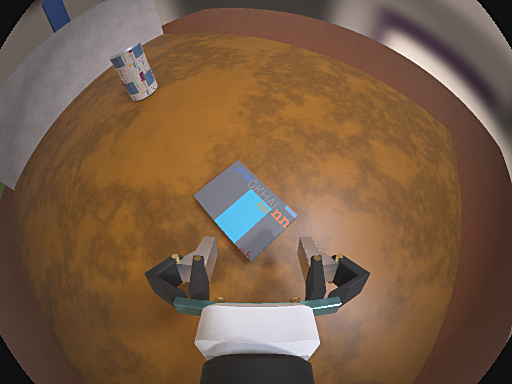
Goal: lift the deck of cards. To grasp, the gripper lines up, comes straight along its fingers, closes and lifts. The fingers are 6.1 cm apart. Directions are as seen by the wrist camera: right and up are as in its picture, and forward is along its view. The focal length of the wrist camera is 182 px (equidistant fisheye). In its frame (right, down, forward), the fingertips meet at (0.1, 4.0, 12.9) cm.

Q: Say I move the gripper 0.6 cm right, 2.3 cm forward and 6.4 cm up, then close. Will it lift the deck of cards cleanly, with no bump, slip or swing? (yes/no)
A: no

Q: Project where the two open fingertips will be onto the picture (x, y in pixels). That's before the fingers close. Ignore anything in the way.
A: (228, 164) and (299, 164)

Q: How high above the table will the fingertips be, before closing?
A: 6.4 cm

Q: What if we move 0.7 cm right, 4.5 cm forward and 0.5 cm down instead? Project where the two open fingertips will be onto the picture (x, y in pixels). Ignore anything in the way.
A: (232, 238) and (294, 237)

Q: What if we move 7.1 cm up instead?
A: (215, 150) and (298, 150)

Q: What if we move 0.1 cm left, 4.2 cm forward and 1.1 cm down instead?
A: (225, 244) and (287, 244)

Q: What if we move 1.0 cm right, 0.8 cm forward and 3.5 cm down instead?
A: (232, 283) and (305, 281)

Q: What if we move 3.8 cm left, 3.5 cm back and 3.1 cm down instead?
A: (155, 298) and (245, 309)

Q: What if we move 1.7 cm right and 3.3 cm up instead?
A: (237, 202) and (320, 201)

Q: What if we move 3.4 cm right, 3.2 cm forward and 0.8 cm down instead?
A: (261, 244) and (324, 242)
